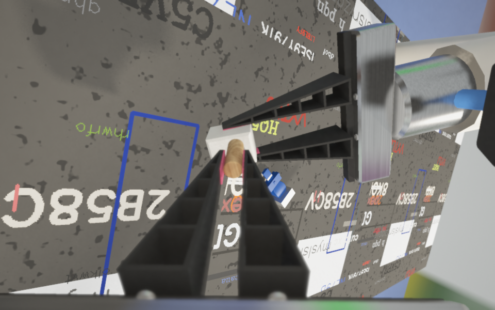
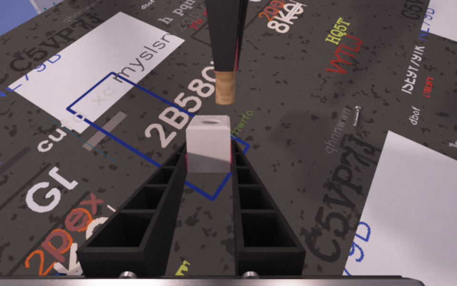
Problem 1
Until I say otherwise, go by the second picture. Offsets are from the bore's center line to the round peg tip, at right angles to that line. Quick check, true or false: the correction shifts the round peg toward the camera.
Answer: False
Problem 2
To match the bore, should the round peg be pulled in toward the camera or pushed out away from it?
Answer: Pushed out
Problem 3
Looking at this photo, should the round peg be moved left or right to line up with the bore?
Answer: It should be moved left.
